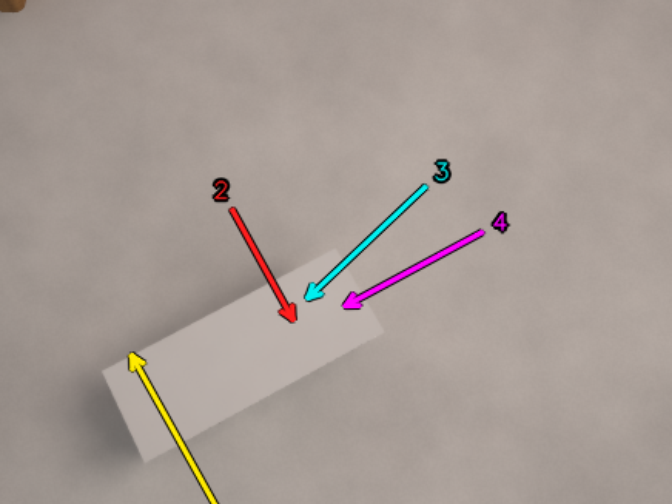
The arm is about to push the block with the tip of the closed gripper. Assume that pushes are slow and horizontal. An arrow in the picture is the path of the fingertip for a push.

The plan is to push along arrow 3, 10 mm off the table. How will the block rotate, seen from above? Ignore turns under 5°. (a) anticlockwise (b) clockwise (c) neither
c
